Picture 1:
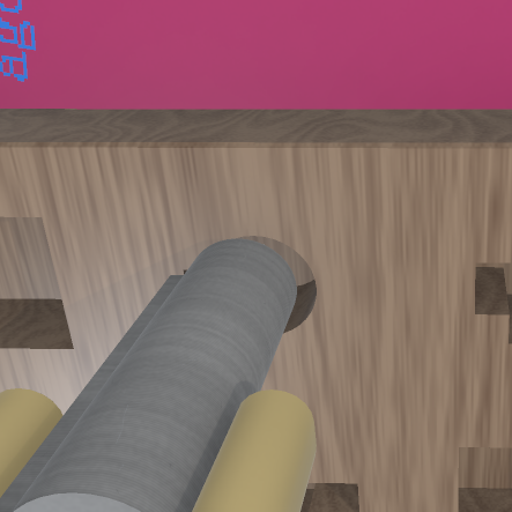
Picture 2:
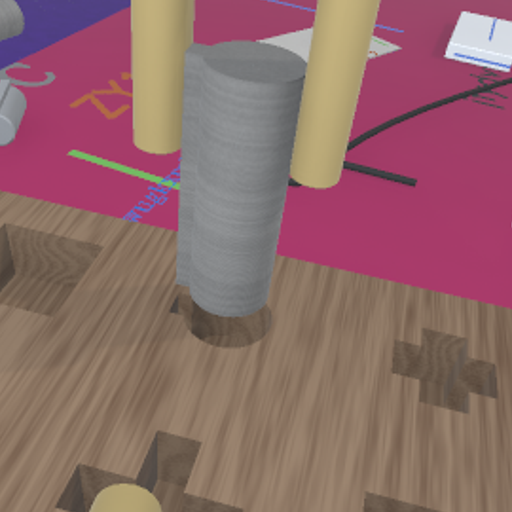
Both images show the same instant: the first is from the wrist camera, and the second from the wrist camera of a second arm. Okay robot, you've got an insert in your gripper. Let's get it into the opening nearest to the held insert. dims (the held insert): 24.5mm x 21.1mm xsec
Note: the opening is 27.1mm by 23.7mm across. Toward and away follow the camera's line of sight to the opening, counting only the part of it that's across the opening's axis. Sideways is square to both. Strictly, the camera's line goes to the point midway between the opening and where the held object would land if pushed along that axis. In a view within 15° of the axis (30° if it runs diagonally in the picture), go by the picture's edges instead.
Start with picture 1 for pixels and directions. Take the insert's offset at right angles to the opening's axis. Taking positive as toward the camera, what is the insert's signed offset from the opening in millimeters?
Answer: +3 mm

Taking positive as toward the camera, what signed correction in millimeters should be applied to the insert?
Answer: -3 mm

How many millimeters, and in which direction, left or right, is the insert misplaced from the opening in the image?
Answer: 3 mm, left

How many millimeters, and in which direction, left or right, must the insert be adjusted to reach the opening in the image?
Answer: 3 mm, right

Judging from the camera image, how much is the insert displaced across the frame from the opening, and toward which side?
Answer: 3 mm toward the left
